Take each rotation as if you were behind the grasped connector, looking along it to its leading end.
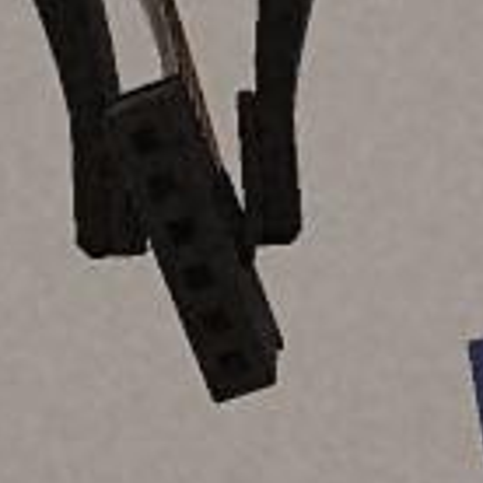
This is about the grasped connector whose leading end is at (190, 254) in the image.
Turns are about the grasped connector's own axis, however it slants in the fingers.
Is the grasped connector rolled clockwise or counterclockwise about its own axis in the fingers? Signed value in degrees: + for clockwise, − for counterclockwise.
+15

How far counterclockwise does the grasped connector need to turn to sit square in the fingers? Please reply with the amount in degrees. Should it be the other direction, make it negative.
+15
